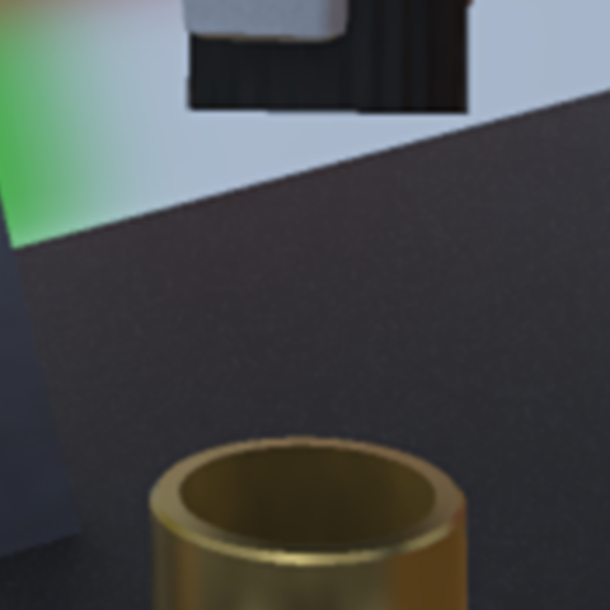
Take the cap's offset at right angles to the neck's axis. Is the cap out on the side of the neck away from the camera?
Yes
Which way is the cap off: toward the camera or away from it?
Away from the camera, 45.8 mm.
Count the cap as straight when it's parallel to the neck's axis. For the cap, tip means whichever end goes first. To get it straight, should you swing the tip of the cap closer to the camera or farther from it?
farther
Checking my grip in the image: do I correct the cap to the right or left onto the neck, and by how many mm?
Left, 2.1 mm
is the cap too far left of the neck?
no
